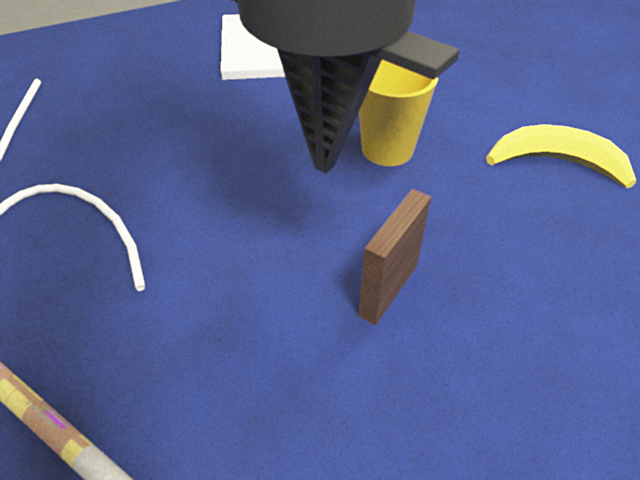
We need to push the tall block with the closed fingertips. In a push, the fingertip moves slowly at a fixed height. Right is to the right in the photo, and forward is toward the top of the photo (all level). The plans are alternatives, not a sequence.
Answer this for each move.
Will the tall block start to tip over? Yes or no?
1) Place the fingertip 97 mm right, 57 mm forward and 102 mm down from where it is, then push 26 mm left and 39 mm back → No
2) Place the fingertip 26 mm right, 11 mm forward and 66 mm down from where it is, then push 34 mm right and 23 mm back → Yes
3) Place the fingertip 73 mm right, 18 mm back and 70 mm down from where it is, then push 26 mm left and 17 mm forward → Yes
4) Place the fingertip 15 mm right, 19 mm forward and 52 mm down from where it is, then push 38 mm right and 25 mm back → Yes
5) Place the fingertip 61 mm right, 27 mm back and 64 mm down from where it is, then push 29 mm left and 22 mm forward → Yes
